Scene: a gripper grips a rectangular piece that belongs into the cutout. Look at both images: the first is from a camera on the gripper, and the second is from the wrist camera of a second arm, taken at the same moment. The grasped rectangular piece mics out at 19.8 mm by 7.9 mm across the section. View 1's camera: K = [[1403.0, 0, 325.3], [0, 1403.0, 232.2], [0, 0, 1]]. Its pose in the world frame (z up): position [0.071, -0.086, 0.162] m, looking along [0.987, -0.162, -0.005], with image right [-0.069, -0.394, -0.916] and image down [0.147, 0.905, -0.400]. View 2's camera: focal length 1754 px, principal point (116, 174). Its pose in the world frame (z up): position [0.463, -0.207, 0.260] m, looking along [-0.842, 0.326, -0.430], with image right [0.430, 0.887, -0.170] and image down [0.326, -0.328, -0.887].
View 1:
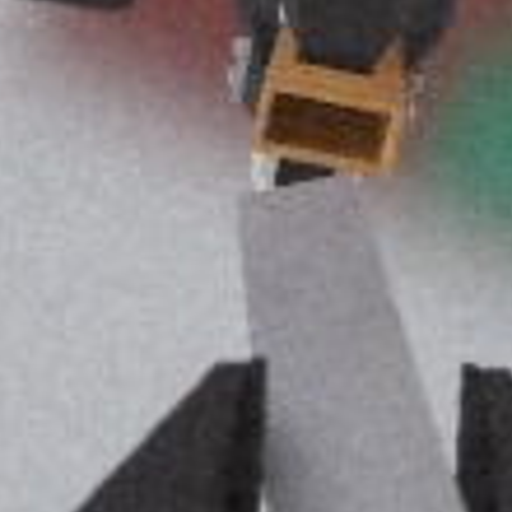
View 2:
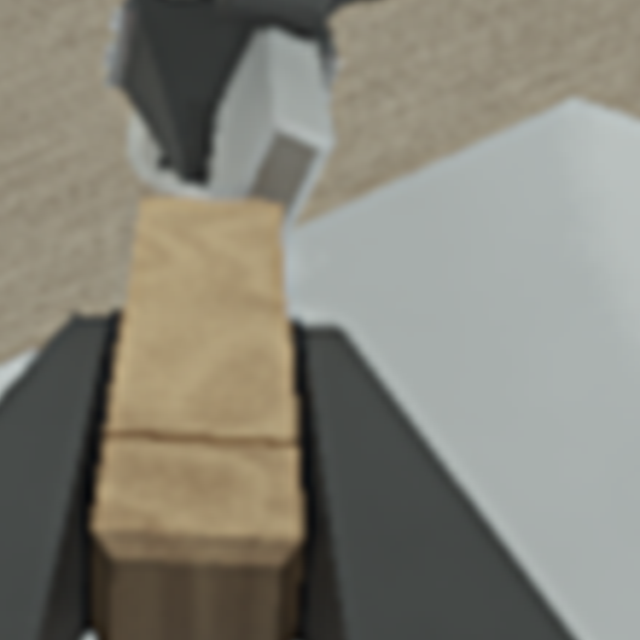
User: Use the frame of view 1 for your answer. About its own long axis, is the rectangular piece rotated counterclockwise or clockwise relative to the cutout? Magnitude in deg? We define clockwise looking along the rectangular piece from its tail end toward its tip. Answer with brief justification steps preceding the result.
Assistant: Across its tip, its midline runs from (246, 214) to (349, 192)
Matched to the cutout, that would run from (246, 195) to (348, 211)
So it's rolled about 23° counterclockwise
Answer: Counterclockwise, 23°
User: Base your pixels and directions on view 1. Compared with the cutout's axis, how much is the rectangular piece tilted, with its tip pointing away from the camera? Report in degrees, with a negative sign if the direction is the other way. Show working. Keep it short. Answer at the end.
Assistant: Tip at (297, 203)
50 mm back along its center line: (327, 340)
If it were straight, that would be at (276, 325)
The difference has a component of 9.1 px away from the camera
At about 6.84 px/mm, that's 9.1 / 6.84 = 1.3 mm
Its tail end leans asin(1.3 / 50) = 1° that way, so its tip points toward the camera
Answer: -1
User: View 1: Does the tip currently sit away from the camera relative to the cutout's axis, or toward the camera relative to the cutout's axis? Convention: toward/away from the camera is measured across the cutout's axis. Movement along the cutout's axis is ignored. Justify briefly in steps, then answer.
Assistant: View 1: tip at (297, 203), cutout at (327, 129)
View 2: tip at (266, 205), cutout at (206, 316)
Let g be the gap along the axis, d the offset away from view 1's camera, and s the offset to the right in view 1
s ≈ -3.1 mm
In view 1 it looks 12.8 mm out along the axis: 0.28 g + 0.96 d + 0.02 s = 12.8
In view 2 it looks 13.1 mm out along the axis: 0.43 g - 0.05 d - 0.9 s = 13.1
Solving: g = 24.7 mm, d = 6.2 mm
Answer: Away
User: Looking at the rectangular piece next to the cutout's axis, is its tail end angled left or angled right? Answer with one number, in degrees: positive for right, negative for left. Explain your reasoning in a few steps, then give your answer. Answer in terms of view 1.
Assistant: Tip at (297, 203)
50 mm back along its center line: (327, 340)
If it were straight, that would be at (276, 325)
The difference has a component of 52.3 px right
At about 7.49 px/mm, that's 52.3 / 7.49 = 7.0 mm
Its tail end leans asin(7.0 / 50) = 8° that way, so its tip points left
Answer: 8
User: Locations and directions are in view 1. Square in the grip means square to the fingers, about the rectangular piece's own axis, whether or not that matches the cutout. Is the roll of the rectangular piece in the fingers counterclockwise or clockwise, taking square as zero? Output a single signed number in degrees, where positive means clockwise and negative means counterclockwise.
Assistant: -12
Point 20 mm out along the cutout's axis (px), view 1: (322, 161)
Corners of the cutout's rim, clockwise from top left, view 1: (273, 91), (391, 116), (379, 166), (263, 142)
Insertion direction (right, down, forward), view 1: [0.04, -0.34, 0.94]
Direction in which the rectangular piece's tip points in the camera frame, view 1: [-0.10, -0.39, 0.92]
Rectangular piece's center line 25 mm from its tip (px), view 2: (266, 160)
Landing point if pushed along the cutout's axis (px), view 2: (270, 295)
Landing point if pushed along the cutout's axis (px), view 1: (305, 159)
